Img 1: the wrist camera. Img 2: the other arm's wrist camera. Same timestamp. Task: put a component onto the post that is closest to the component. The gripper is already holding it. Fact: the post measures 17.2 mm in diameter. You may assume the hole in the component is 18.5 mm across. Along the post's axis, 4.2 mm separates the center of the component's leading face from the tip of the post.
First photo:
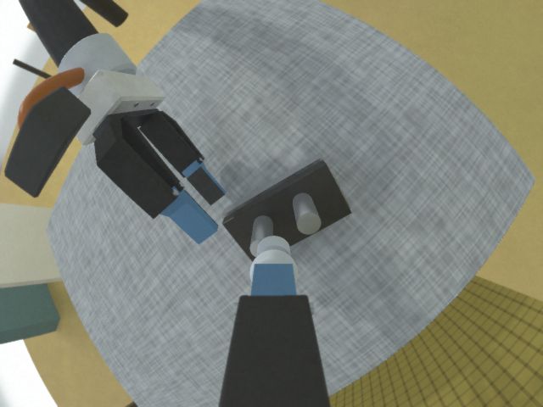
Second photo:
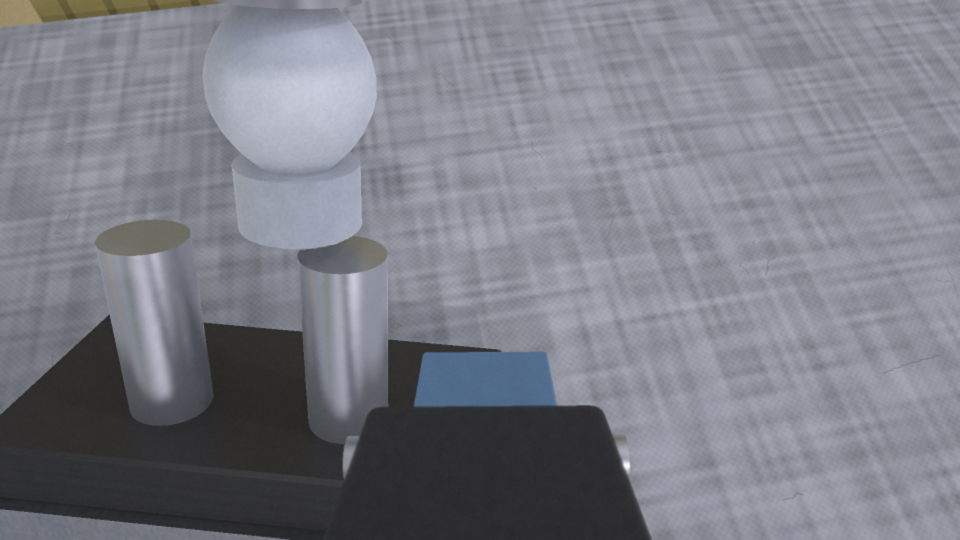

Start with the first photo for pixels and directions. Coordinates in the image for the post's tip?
(261, 249)

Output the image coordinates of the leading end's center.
(273, 249)

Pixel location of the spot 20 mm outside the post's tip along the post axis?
(260, 265)

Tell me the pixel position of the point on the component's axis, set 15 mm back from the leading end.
(273, 261)

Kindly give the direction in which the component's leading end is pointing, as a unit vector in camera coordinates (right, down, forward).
[0.00, -0.38, 0.92]

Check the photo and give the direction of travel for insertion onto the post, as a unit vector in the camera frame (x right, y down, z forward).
[0.00, -0.38, 0.92]

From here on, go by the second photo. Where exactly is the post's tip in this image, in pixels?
(342, 253)

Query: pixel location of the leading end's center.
(301, 224)

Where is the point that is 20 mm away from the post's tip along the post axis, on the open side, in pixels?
(339, 154)

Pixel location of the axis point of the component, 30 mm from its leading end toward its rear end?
(291, 67)

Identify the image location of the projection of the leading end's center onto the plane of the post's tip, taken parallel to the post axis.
(302, 244)

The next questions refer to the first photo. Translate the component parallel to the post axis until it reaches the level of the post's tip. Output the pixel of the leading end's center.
(273, 246)

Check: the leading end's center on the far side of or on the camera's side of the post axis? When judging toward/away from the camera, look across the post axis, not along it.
camera's side

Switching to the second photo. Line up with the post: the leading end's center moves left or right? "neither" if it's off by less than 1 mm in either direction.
right

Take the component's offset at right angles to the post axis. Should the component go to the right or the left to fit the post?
It should go to the right.
